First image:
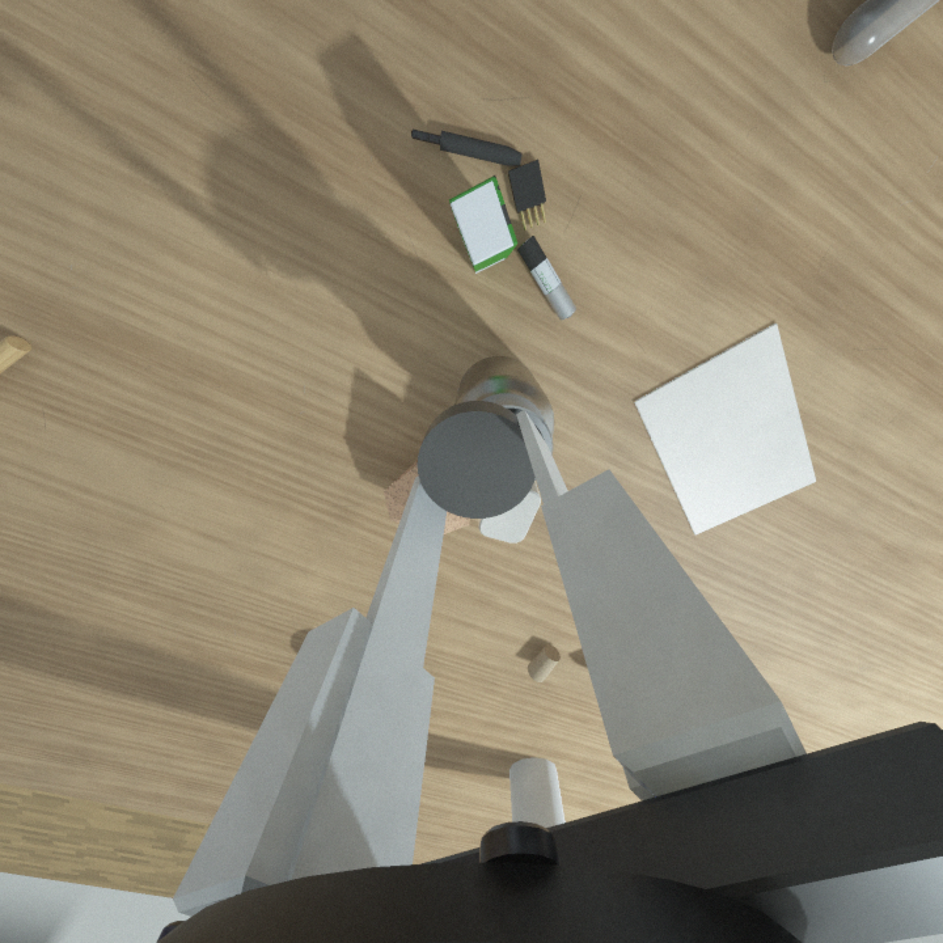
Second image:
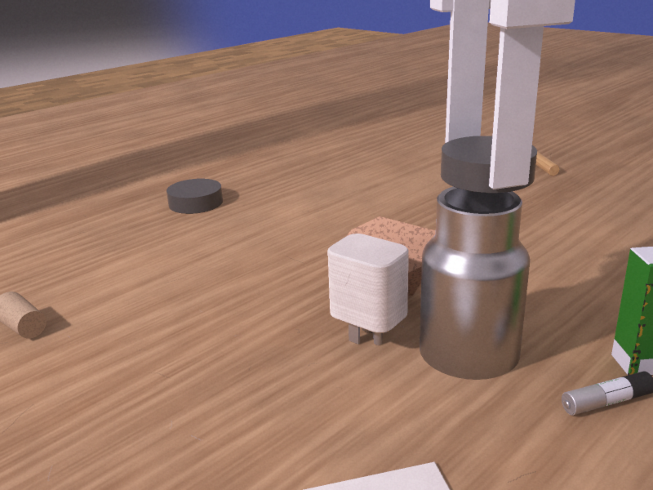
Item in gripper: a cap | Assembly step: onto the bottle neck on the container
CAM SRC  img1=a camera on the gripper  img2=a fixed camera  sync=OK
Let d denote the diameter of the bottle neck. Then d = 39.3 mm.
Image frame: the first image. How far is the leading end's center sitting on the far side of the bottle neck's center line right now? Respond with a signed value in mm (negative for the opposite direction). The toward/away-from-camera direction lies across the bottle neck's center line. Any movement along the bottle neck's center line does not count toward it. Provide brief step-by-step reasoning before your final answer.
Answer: The first image: leading end at [477, 453], bottle neck at [506, 451]
The second image: leading end at [486, 176], bottle neck at [479, 198]
Let g be the gap along the axis, d the offset away from the first image's camera, and s the offset to the right in the first image
s ≈ -12.2 mm
In the first image it looks -1.0 mm out along the axis: 0.41 g + 0.91 d + 0.09 s = -1.0
In the second image it looks 10.5 mm out along the axis: 0.93 g - 0.37 s = 10.5
Solving: g = 6.4 mm, d = -2.8 mm
Answer: -2.8
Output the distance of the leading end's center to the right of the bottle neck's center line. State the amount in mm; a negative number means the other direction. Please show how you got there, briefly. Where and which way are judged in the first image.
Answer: Leading end at [477, 453], bottle neck at [506, 451]
Gap along the axis ≈ 6.5 mm
Pushed straight on, it lands at [477, 447]
Its miss has a component of 29.0 px to the left
Scale that way ≈ 2.38 px/mm
Offset = 29.0 / 2.38 = 12.2 mm
Answer: -12.2
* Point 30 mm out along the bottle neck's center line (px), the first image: [513, 486]
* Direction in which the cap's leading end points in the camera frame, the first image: [0.00, -0.43, 0.90]
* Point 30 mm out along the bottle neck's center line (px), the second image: [483, 136]
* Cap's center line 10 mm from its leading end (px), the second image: [488, 156]
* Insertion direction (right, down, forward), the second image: [0.04, 0.90, 0.43]
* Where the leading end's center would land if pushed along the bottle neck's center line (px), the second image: [485, 189]
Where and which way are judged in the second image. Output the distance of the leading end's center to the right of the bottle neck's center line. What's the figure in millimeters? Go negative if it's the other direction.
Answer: 2.9
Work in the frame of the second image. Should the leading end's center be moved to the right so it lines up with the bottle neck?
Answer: No
